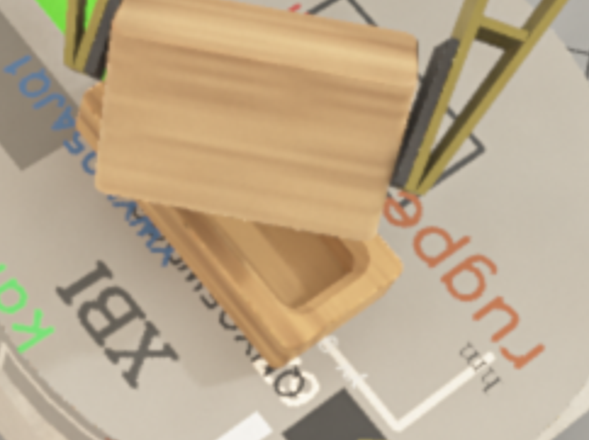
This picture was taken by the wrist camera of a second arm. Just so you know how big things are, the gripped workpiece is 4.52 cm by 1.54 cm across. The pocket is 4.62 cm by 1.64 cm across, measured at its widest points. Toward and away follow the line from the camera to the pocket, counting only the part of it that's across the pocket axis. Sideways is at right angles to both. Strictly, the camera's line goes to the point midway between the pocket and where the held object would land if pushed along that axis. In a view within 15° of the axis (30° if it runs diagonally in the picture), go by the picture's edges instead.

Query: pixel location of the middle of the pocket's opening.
(243, 180)
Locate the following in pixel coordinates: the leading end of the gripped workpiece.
(238, 190)
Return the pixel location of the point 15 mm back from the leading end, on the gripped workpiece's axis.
(252, 112)
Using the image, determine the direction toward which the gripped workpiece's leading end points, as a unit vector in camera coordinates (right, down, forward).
[-0.12, 0.74, 0.66]
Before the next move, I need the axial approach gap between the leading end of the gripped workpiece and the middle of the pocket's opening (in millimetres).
10
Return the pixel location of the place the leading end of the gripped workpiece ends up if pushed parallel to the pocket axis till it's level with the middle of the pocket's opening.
(224, 217)
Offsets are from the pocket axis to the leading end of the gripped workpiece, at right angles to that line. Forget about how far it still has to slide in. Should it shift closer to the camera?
No
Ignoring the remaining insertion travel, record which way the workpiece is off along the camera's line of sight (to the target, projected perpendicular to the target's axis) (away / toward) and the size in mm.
Toward, 8 mm
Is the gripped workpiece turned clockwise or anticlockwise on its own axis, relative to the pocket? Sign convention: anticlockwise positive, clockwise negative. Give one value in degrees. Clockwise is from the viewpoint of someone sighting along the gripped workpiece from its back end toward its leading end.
39
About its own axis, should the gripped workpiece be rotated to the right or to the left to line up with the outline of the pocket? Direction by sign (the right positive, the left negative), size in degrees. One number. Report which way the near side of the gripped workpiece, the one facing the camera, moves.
-39
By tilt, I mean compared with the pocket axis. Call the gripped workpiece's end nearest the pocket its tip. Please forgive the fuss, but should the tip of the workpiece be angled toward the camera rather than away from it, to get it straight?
No
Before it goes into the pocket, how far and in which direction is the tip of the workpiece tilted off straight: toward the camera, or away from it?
22° toward the camera
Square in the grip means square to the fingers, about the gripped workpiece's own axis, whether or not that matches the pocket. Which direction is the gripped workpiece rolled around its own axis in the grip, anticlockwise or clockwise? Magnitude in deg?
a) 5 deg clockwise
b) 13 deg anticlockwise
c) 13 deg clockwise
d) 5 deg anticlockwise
d
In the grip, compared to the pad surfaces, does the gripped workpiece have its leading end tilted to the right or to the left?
Right
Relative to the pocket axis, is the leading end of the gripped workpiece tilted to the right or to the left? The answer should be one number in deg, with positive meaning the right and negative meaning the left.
13
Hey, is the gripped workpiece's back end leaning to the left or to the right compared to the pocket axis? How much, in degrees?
13 deg left
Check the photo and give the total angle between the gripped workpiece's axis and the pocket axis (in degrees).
26
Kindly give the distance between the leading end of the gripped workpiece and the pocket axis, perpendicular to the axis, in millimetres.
8
